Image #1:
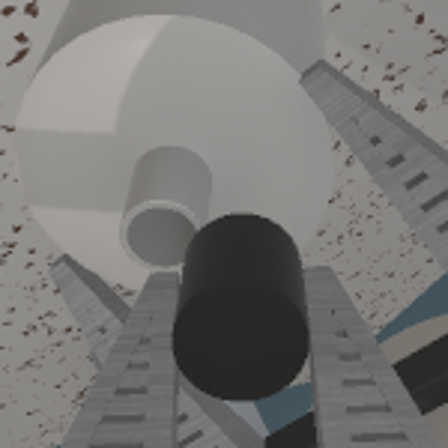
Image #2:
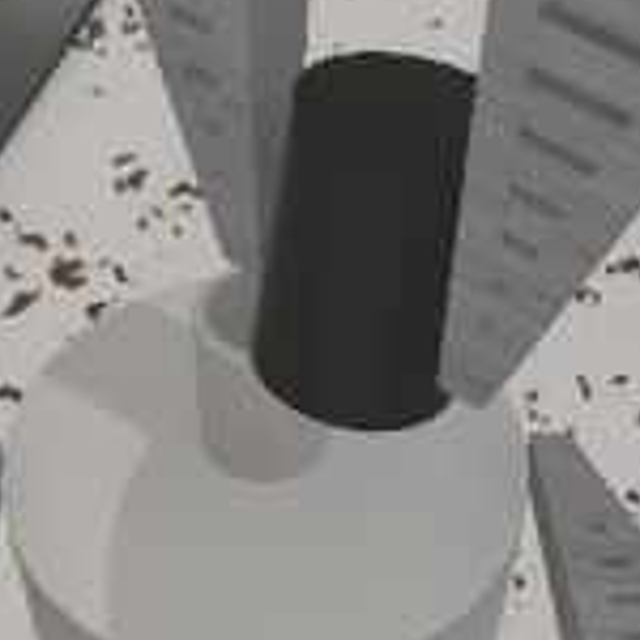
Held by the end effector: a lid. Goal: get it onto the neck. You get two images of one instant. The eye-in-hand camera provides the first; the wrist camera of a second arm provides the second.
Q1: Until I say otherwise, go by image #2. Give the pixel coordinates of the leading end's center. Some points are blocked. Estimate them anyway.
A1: (353, 364)
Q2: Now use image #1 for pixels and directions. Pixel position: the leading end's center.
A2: (242, 267)
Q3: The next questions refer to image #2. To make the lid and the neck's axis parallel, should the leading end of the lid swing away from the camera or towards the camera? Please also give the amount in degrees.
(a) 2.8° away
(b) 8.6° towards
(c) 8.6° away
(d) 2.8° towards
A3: c
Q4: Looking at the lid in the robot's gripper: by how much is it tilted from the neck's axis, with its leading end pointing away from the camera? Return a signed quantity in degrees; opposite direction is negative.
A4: -8.6
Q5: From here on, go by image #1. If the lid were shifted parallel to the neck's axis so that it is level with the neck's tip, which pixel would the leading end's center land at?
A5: (243, 254)
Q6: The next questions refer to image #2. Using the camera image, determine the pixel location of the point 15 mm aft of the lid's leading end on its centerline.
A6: (387, 219)
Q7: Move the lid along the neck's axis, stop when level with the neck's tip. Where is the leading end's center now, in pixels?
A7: (351, 391)
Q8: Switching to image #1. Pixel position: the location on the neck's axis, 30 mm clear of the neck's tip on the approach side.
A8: (140, 363)
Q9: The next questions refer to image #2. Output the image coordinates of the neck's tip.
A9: (263, 310)
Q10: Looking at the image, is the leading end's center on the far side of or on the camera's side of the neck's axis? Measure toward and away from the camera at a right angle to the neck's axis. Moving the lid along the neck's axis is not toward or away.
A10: camera's side
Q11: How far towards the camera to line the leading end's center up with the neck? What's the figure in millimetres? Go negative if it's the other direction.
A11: -10.3
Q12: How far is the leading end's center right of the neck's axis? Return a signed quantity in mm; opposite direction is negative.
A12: +8.3
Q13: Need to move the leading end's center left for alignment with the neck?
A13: yes
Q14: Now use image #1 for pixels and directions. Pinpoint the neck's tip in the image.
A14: (162, 237)
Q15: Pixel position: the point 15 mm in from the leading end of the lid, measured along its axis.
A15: (241, 310)
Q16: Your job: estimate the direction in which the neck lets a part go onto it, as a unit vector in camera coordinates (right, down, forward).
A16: [0.02, -0.62, 0.78]
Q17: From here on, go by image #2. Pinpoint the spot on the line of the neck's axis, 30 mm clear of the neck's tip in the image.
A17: (260, 31)
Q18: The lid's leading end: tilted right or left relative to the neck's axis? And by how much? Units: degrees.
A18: left, 8.3°
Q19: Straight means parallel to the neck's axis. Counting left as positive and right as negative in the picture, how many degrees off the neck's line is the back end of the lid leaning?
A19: -8.3°
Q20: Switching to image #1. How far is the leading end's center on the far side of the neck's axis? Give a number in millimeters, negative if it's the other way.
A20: +1.4
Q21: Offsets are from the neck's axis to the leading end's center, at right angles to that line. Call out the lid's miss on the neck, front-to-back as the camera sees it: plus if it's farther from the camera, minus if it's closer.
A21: +1.4 mm
